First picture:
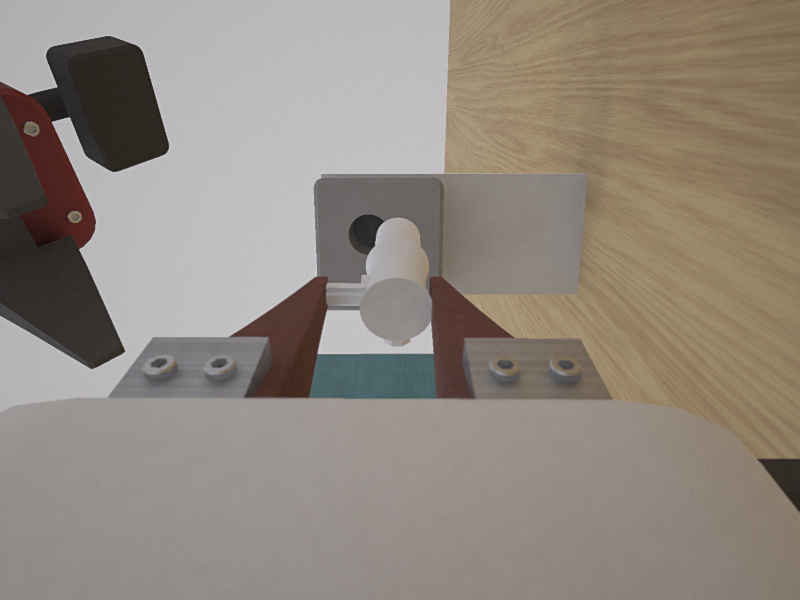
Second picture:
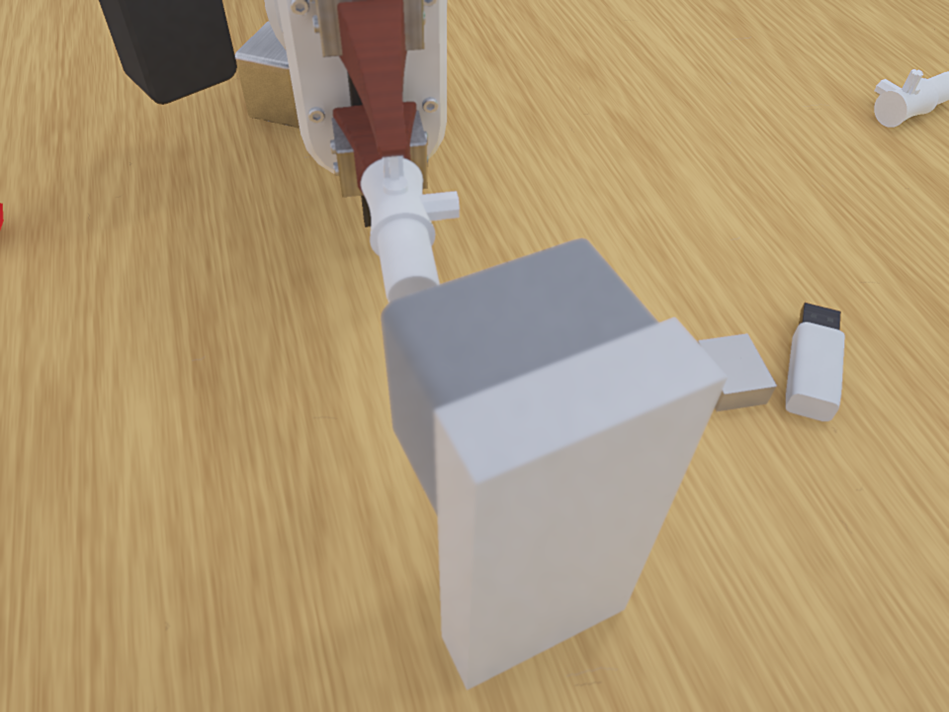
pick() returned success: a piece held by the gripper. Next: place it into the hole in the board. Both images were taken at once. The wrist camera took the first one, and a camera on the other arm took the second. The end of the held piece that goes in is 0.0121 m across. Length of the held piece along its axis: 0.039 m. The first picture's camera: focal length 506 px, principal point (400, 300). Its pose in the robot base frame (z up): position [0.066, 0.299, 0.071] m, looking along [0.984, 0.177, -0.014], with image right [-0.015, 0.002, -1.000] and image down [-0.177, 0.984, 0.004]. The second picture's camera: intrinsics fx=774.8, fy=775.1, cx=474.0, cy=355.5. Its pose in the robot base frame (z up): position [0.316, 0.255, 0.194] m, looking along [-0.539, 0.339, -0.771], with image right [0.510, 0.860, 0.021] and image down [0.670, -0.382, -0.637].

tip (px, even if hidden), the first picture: (398, 237)
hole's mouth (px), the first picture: (368, 234)
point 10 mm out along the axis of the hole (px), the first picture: (367, 239)
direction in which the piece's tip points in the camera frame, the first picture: [0.01, -0.50, 0.87]
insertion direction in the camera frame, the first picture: [-0.01, -0.25, 0.97]
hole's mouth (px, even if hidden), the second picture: (467, 332)
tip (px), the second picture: (413, 294)
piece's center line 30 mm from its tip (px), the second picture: (396, 206)
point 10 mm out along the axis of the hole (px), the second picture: (445, 299)
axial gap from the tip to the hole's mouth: 22.5 mm
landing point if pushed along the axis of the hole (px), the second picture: (457, 365)
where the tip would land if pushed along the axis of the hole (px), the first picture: (397, 228)
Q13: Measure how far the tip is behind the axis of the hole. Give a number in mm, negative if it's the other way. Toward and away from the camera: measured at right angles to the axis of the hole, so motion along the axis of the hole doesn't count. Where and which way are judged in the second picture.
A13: +7.9
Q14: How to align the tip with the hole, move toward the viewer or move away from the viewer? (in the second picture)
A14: toward
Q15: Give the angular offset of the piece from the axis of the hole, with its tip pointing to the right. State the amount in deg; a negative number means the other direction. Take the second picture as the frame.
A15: -14.9
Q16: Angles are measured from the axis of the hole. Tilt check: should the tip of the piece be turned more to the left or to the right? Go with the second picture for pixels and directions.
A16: right
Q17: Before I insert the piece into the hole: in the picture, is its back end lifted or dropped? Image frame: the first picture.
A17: Dropped
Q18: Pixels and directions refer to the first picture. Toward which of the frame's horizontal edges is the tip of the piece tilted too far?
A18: Toward the top edge
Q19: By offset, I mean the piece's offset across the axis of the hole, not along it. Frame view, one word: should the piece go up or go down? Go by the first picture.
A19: down
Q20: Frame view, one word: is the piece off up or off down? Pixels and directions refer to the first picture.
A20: up
